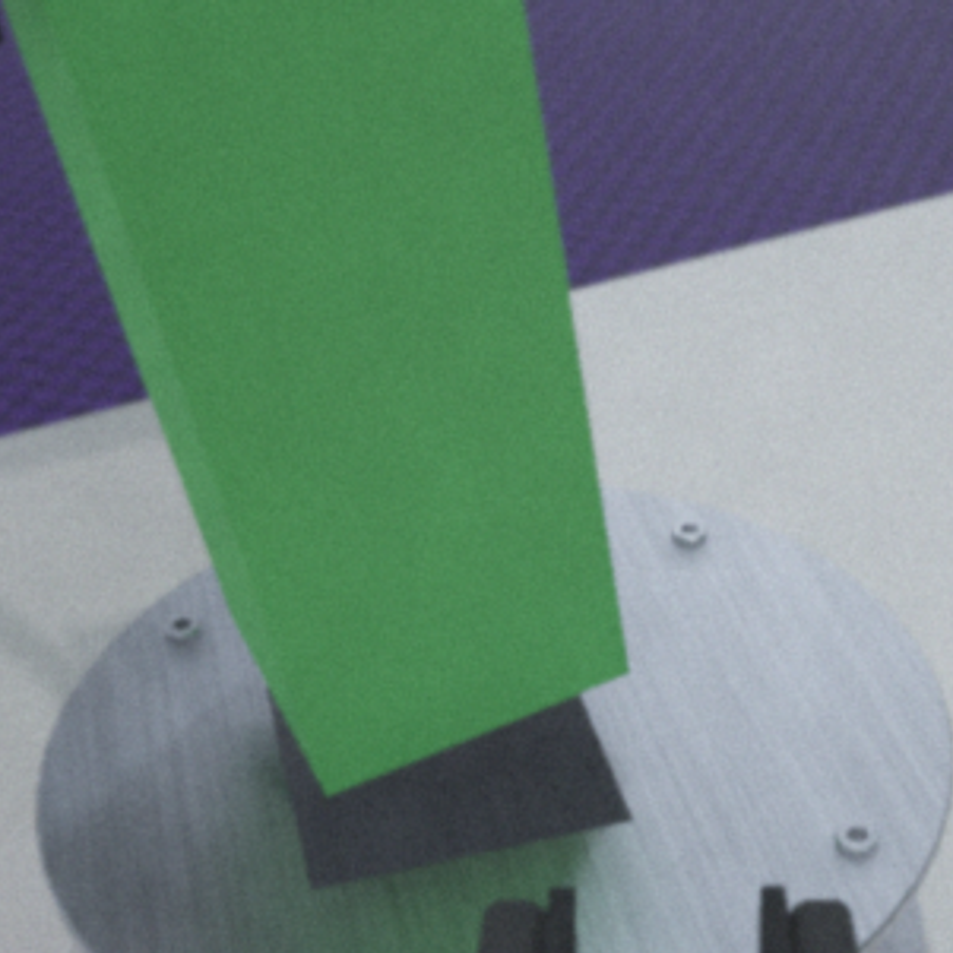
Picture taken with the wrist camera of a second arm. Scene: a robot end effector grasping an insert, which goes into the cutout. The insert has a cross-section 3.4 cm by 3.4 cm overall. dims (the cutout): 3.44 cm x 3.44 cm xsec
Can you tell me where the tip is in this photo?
(423, 645)
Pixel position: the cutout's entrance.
(441, 751)
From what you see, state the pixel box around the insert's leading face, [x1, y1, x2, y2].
[232, 515, 630, 796]
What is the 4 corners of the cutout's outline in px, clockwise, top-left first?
(265, 688), (554, 631), (634, 820), (311, 890)
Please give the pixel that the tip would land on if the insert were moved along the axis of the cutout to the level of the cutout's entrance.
(433, 714)
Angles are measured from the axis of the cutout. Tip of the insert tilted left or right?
Right
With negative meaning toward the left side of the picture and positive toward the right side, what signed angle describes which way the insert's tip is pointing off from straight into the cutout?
+6°
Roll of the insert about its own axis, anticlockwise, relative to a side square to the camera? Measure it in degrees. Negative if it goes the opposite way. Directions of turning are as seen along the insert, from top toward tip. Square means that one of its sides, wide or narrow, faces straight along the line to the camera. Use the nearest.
+11
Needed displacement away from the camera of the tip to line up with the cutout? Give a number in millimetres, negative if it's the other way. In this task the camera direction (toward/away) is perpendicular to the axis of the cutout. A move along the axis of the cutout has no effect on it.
-7
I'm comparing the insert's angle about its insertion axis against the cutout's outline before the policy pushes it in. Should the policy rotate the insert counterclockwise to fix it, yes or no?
No.
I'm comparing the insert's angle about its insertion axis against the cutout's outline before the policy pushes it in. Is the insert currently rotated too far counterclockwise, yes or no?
Yes.
